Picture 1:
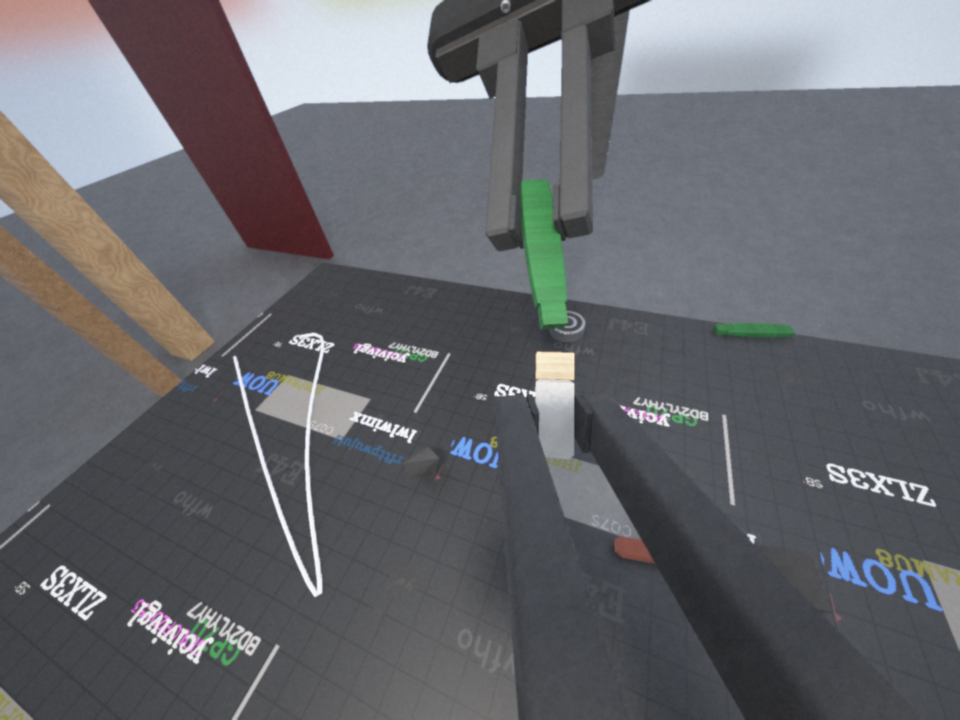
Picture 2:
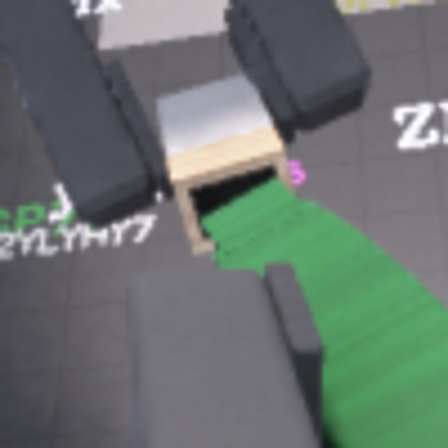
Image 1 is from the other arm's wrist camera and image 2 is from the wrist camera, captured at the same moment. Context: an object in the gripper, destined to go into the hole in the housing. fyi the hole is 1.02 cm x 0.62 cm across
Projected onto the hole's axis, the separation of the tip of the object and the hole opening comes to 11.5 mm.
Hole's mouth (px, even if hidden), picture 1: [554, 356]
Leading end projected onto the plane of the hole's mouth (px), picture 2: [237, 186]
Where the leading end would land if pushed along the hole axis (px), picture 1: [553, 354]
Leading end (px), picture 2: [248, 219]
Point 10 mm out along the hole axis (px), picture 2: [248, 231]
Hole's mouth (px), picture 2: [238, 202]
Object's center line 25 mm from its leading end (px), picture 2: [316, 298]
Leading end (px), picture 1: [554, 326]
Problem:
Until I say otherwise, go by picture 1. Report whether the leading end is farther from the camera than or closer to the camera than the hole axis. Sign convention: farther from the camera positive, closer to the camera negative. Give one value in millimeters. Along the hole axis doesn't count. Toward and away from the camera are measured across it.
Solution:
-1.9
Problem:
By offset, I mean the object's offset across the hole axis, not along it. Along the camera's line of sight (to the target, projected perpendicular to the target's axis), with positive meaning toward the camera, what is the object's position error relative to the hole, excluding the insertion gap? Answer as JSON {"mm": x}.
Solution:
{"mm": 1.9}
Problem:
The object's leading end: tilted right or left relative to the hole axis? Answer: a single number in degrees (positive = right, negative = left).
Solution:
8
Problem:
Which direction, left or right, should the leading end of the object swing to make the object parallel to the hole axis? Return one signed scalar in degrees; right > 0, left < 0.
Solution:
-8
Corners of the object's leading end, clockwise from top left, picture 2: [201, 219], [274, 178], [295, 219], [223, 259]
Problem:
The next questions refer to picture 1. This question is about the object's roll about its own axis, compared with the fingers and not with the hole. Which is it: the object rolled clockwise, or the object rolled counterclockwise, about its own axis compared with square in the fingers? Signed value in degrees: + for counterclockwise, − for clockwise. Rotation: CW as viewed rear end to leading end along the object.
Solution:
27
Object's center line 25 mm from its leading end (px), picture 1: [545, 269]
